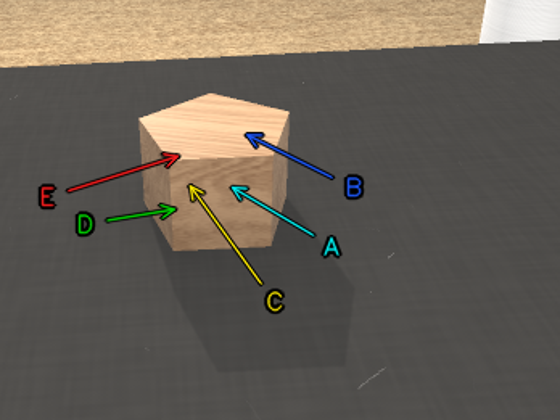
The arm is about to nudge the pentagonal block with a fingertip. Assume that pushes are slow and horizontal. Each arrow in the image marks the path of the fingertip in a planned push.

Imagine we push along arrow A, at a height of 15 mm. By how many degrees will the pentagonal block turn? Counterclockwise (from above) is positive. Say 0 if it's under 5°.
0
